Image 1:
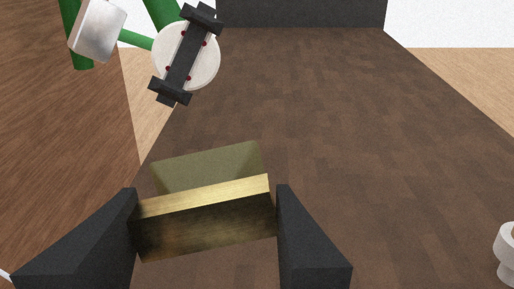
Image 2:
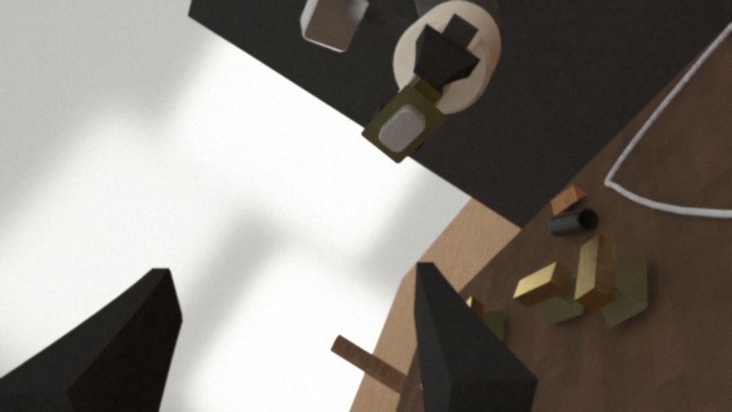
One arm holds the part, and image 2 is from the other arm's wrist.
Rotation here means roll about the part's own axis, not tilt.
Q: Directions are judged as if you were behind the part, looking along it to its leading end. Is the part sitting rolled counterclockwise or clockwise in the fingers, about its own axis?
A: Counterclockwise

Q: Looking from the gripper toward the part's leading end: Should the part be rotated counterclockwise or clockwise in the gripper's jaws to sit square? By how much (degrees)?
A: Clockwise, 12°
